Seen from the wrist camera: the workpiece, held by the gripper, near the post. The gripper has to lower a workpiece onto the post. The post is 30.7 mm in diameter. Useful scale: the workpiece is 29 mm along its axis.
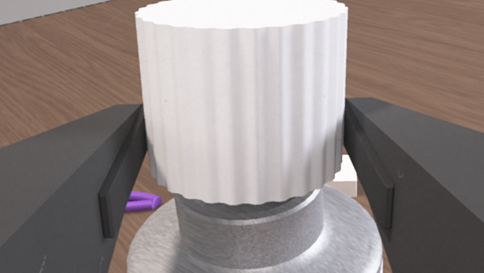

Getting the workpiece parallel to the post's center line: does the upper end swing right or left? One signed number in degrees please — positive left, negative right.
+4
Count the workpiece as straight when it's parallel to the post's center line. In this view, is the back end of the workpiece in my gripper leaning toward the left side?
No
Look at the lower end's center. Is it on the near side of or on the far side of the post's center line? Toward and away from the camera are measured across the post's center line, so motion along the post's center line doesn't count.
near side
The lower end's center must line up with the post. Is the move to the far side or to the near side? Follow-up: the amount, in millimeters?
far side, 5.0 mm
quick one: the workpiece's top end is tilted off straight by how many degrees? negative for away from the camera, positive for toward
-5°
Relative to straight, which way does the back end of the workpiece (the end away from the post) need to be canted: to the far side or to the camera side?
Camera side
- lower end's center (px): (245, 159)
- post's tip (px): (247, 177)
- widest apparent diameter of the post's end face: 144 px
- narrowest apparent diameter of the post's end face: 75 px
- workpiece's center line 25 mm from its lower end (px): (242, 30)
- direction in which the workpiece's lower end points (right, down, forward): [0.02, 0.94, 0.34]
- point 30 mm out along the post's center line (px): (233, 37)
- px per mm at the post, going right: 4.9
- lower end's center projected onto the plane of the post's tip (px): (249, 190)
